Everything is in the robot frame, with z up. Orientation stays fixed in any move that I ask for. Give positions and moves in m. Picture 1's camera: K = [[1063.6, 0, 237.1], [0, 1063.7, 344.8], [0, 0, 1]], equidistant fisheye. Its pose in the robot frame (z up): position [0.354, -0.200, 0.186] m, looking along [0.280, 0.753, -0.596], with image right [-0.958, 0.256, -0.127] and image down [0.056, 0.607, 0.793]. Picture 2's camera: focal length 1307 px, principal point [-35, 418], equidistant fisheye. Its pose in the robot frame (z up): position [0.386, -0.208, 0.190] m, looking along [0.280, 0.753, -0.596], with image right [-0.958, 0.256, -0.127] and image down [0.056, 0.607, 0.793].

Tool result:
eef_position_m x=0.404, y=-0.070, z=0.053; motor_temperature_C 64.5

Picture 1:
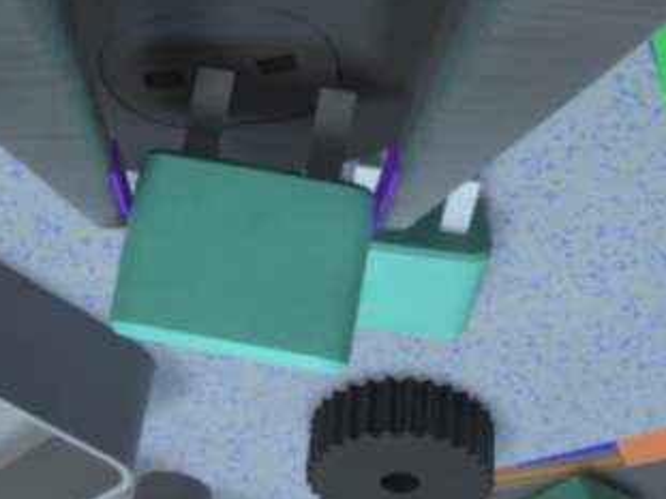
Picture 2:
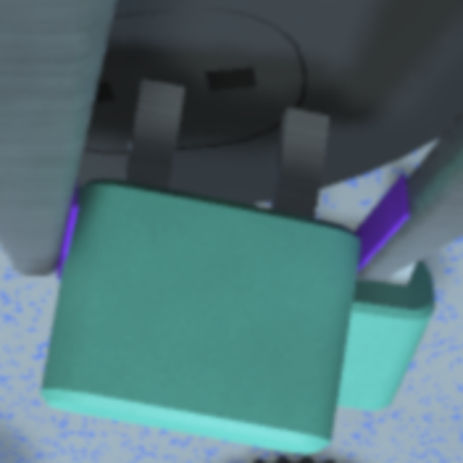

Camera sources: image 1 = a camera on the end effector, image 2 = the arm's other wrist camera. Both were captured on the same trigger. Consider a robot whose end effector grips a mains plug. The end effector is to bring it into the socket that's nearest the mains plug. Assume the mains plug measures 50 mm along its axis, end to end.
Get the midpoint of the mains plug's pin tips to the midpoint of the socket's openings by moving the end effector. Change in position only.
x=0.011, y=-0.001, z=-0.004
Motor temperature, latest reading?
64.5 C
